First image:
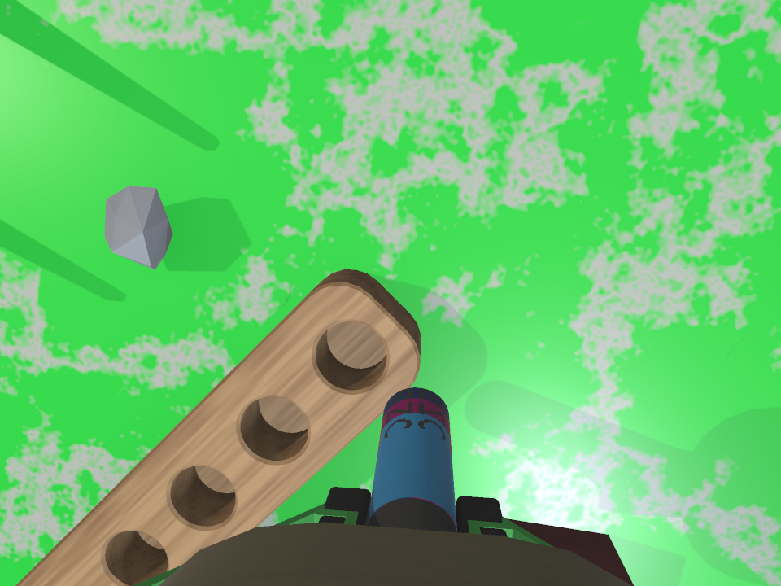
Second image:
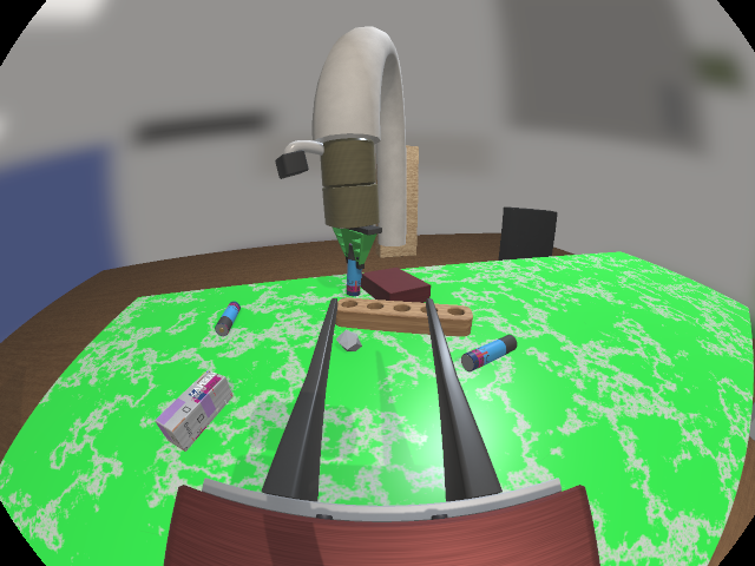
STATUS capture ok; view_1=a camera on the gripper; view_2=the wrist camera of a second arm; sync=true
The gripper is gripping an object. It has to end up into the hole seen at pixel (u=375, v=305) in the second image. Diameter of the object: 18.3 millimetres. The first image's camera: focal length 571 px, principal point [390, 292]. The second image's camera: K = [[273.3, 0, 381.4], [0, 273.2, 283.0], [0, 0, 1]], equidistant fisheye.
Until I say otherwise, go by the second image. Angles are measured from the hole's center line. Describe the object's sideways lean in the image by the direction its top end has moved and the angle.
Right, 6°
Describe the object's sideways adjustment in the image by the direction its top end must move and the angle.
Left, 6°
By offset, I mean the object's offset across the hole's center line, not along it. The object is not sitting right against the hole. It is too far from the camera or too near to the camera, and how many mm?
Too far from the camera, by 31.8 mm.
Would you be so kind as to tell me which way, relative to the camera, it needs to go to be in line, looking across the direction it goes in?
Toward the camera
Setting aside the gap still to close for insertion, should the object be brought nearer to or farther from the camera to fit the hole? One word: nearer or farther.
nearer
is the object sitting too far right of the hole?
no
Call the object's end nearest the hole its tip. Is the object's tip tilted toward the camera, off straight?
Yes.
